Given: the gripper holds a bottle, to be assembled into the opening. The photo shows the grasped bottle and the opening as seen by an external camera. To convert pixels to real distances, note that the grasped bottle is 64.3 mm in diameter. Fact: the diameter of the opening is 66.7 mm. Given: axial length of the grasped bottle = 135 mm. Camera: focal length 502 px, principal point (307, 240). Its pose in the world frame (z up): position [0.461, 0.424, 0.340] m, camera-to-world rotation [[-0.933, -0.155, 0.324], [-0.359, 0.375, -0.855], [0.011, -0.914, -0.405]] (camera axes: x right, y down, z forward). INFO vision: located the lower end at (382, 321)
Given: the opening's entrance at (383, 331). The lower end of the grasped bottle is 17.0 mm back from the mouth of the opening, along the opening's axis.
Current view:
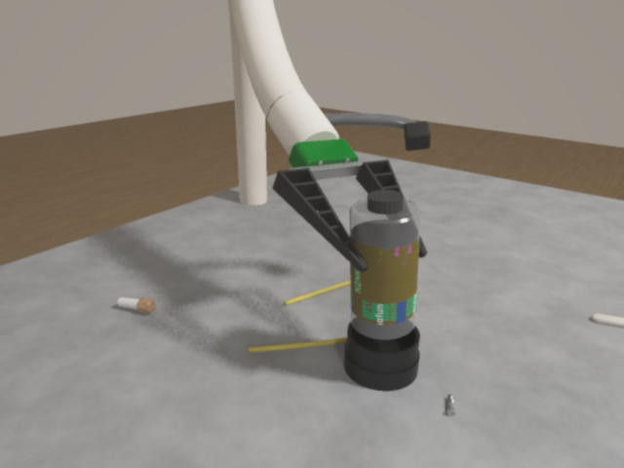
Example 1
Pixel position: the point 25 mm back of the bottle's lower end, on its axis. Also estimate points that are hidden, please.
(383, 300)

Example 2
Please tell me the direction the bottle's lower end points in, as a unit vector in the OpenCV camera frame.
[0.05, 0.91, 0.42]

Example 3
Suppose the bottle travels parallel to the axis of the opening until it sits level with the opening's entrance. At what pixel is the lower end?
(381, 335)

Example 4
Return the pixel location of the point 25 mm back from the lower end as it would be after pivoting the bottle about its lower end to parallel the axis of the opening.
(384, 300)

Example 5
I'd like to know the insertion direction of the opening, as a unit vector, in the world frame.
[0.00, 0.00, -1.00]

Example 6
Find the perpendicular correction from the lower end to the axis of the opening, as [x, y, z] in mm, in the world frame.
[0.1, -8.6, 0.0]

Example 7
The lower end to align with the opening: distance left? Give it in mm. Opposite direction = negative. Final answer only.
-1

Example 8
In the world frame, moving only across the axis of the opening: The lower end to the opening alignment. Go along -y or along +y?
-y

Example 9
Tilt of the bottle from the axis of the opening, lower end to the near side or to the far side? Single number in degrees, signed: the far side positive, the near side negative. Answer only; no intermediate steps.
1

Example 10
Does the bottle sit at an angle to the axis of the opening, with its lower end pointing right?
Yes

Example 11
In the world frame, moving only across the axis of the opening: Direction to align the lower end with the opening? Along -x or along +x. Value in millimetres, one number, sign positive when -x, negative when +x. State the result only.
0

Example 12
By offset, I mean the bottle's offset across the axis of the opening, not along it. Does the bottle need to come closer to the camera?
No.

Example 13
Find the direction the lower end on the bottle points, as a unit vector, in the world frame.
[-0.05, -0.04, -1.00]
